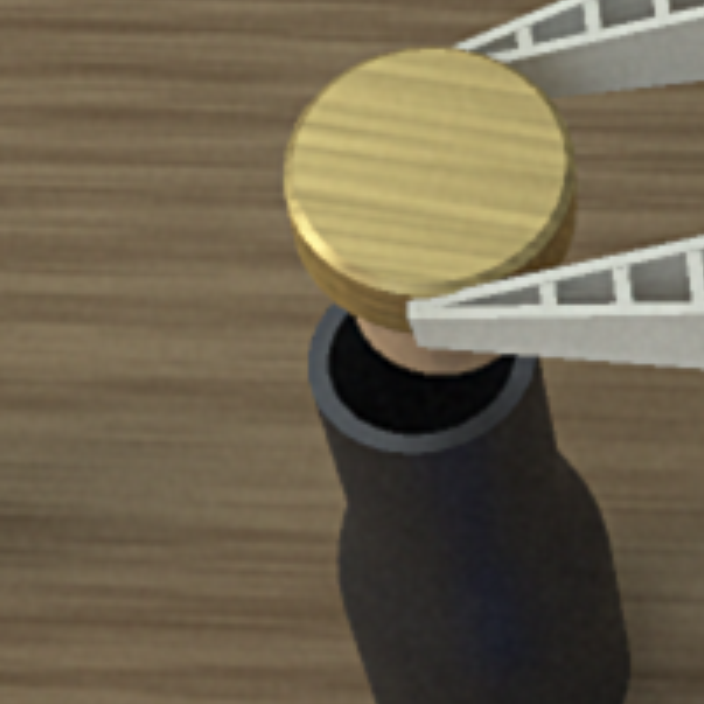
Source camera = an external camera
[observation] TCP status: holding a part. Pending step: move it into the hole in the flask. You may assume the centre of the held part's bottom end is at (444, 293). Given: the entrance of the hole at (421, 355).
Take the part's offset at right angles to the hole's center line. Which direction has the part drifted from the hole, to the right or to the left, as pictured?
It has drifted to the right.
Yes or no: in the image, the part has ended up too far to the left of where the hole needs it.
No
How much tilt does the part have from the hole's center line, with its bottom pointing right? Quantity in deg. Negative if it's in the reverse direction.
-3
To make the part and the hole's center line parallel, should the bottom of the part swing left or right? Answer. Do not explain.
Right
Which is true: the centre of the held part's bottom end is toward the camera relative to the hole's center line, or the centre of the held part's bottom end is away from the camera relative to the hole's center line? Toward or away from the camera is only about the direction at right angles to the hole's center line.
Toward
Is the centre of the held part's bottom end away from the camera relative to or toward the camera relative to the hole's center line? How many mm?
Toward, 5.2 mm
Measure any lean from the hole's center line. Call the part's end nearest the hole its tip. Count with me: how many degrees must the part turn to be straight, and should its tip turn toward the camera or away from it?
7 degrees, toward the camera.
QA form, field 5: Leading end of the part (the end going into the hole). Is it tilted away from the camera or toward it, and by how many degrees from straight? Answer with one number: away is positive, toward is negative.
7°
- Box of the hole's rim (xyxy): [328, 277, 515, 435]
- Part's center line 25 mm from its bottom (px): (430, 176)
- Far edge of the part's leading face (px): (425, 217)
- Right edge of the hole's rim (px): (513, 332)
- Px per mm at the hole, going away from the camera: 7.2
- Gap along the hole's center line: 18.3 mm
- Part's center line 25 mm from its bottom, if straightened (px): (411, 156)
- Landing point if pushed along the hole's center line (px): (465, 383)
